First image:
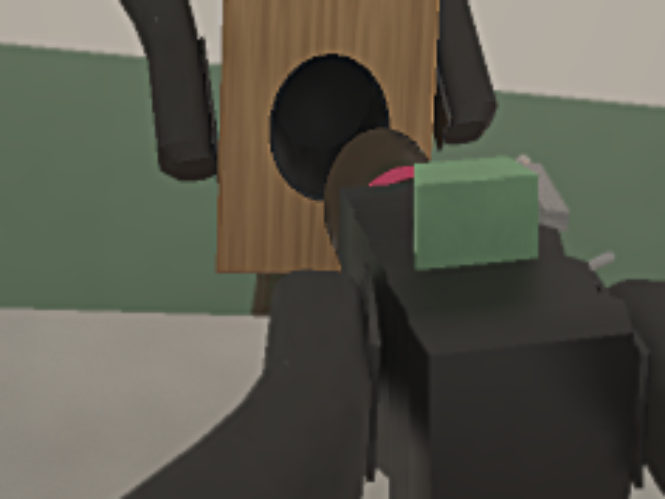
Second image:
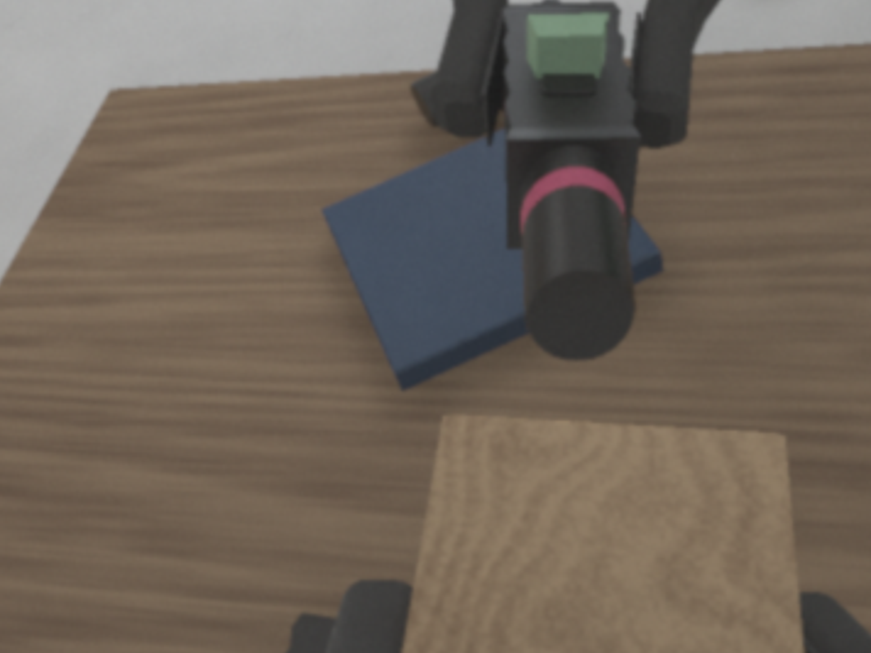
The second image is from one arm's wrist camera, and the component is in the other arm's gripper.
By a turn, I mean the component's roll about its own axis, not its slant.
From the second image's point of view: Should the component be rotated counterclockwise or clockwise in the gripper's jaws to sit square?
Counterclockwise
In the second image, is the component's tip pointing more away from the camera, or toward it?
Toward
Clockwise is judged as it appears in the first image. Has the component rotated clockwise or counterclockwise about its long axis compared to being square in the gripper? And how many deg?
3.1° counterclockwise
